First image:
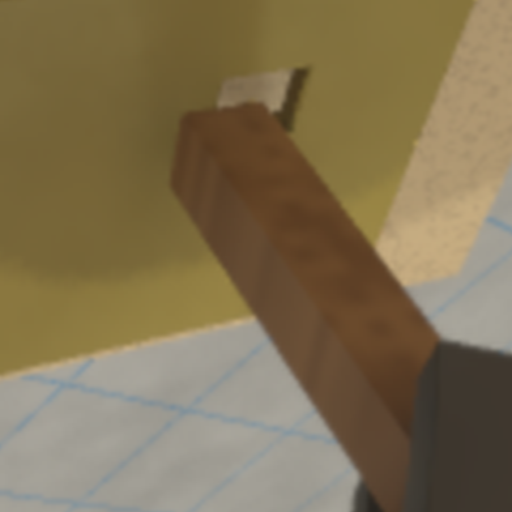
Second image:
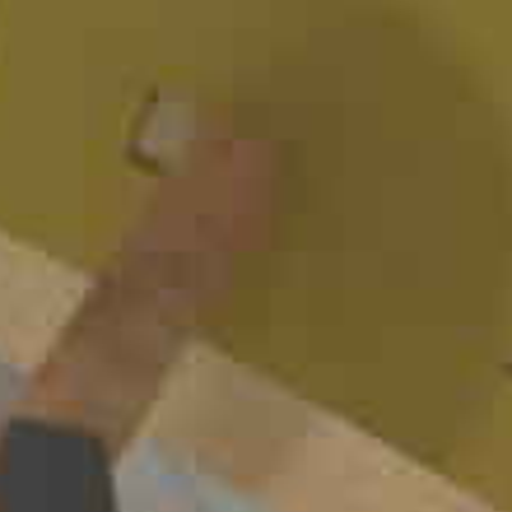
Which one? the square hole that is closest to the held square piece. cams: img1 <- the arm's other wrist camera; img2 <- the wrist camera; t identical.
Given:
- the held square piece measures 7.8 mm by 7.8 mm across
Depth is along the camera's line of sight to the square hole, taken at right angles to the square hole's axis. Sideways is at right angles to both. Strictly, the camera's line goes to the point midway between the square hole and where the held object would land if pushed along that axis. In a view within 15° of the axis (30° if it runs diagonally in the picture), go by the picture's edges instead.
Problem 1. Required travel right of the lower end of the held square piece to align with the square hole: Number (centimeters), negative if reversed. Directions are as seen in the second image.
-0.40

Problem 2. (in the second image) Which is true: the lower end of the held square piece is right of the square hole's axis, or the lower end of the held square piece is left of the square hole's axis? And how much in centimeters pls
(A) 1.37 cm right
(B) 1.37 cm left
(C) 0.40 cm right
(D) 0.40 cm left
C

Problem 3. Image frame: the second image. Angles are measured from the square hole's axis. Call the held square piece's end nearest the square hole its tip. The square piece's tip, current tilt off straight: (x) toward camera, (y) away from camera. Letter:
x

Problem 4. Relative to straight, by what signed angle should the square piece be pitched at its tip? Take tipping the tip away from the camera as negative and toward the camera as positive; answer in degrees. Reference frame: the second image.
-11°
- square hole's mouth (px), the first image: (259, 107)
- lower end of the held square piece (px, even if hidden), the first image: (213, 140)
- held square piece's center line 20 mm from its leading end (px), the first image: (317, 288)
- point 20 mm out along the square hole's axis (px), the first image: (352, 284)
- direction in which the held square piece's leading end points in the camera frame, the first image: [-0.50, -0.68, 0.53]
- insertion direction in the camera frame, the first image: [-0.44, -0.80, 0.41]
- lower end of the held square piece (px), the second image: (238, 159)
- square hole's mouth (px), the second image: (183, 150)
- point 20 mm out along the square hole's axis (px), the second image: (90, 292)
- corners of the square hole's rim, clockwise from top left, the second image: (156, 89), (246, 138), (209, 209), (122, 162)
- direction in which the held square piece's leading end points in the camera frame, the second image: [0.47, -0.73, 0.50]
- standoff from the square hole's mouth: 0.08 cm
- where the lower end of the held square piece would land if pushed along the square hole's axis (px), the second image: (241, 154)
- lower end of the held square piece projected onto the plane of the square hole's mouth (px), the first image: (209, 133)

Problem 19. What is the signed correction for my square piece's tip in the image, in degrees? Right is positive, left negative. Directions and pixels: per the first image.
6°

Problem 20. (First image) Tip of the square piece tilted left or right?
Left
